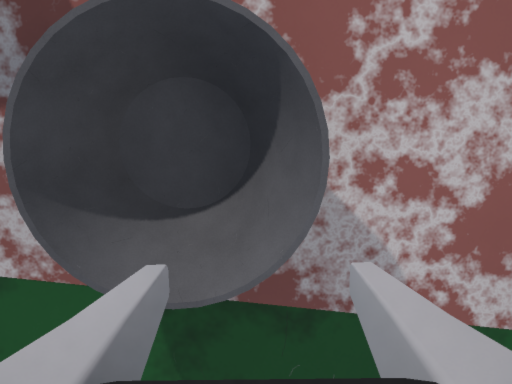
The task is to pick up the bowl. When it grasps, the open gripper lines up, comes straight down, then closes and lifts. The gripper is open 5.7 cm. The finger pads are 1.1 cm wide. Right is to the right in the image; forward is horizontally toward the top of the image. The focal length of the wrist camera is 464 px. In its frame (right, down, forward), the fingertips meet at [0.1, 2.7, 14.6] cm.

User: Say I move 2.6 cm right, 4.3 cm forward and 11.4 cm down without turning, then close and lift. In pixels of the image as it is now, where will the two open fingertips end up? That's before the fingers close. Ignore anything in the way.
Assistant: [253, 119] and [360, 118]

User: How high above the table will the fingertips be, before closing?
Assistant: 3.7 cm

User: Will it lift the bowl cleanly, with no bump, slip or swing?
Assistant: No
